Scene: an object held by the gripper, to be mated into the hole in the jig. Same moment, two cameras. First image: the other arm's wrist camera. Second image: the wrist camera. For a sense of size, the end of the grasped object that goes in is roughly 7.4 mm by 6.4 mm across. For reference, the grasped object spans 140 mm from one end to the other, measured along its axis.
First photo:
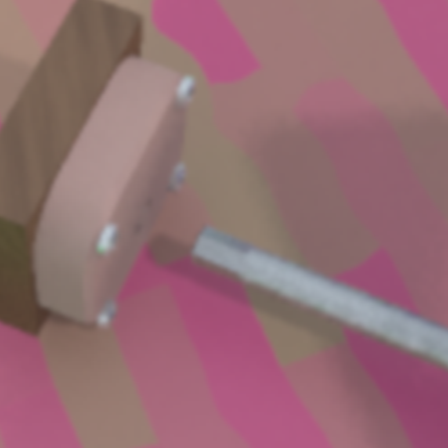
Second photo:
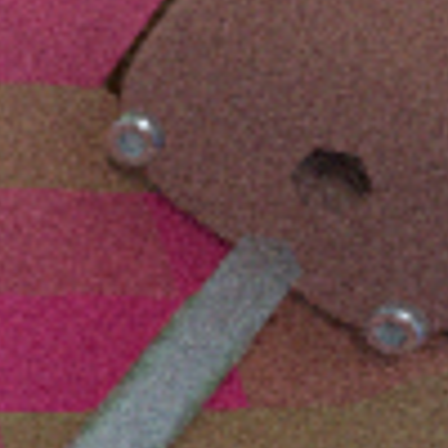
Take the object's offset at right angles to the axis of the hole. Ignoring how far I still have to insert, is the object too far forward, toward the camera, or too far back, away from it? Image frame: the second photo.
It's too far back.
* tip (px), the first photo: [196, 243]
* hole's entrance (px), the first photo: [143, 215]
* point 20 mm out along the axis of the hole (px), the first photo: [242, 255]
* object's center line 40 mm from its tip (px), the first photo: [396, 327]
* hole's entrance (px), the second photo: [330, 182]
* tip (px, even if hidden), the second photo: [266, 261]
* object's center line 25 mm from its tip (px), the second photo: [139, 420]
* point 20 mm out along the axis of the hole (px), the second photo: [238, 305]
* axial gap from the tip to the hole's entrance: 11 mm
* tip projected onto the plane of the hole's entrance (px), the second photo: [315, 196]
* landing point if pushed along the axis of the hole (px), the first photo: [143, 221]

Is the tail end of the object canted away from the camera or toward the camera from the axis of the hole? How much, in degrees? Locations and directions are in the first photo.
toward, 1°
